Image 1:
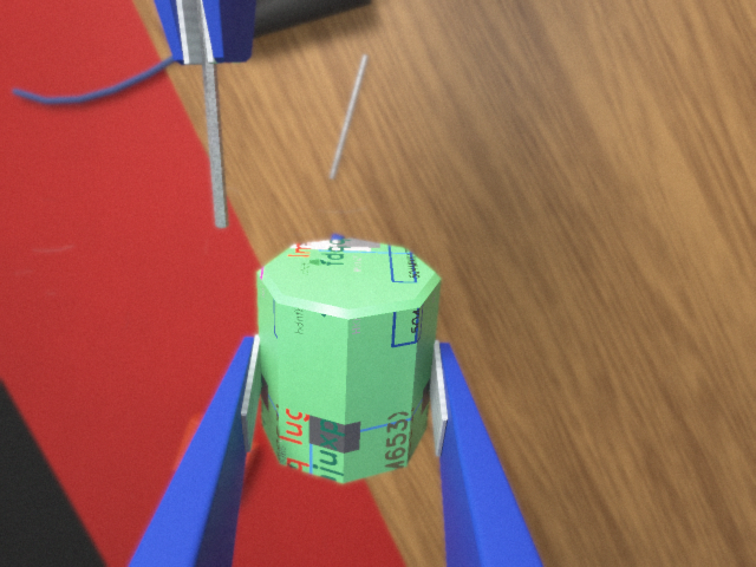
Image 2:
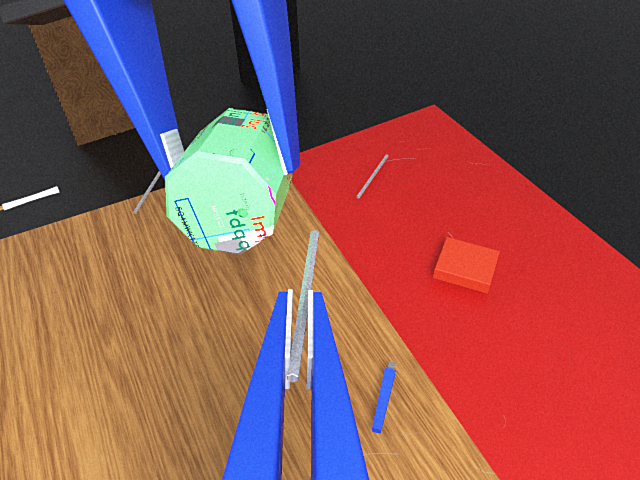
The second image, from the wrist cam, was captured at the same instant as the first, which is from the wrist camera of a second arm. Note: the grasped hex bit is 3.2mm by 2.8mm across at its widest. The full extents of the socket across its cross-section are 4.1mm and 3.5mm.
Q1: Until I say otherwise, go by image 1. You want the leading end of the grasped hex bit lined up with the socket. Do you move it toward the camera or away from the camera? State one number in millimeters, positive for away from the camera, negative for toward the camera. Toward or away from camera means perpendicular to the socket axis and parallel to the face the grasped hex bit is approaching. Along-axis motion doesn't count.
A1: -14
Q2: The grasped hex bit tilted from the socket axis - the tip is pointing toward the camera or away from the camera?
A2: Toward
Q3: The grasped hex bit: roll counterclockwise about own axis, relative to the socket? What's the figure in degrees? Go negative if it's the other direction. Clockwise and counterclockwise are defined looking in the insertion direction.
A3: -18
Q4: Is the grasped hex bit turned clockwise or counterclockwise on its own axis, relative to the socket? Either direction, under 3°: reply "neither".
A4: Clockwise
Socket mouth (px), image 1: [318, 261]
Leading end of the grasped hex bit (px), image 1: [222, 226]
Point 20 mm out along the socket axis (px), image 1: [319, 176]
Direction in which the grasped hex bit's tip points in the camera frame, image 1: [-0.01, 0.92, 0.39]
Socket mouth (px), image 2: [242, 213]
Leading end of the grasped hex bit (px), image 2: [314, 233]
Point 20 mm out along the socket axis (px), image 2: [227, 244]
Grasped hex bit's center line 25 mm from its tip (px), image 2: [307, 278]
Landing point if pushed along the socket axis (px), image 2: [316, 228]
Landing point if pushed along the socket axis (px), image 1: [223, 240]
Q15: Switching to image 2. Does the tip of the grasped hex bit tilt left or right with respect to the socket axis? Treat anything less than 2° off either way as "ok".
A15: Left
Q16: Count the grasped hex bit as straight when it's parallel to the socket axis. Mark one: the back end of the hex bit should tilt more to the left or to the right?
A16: left
